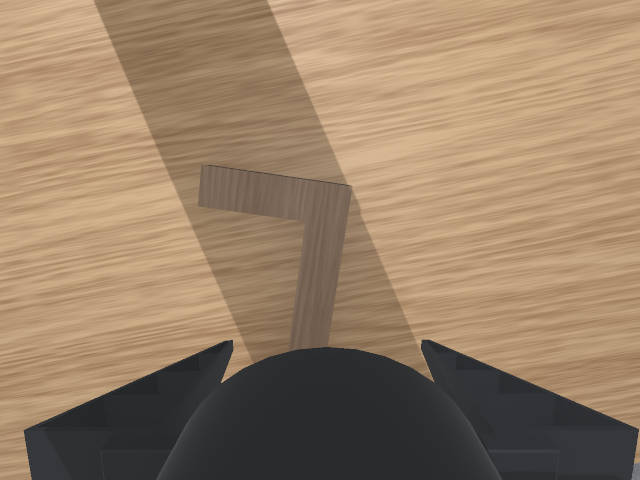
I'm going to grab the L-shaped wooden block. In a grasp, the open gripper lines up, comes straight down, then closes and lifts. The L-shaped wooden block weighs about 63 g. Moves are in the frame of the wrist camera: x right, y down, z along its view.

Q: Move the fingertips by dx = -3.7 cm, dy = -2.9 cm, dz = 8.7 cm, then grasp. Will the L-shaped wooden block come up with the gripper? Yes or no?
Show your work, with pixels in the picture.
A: Open fingertips: (206, 265) and (330, 264)
Their height above the table: 1.2 cm
Way in: a finger hits the L-shaped wooden block at (335, 263).
Answer: No
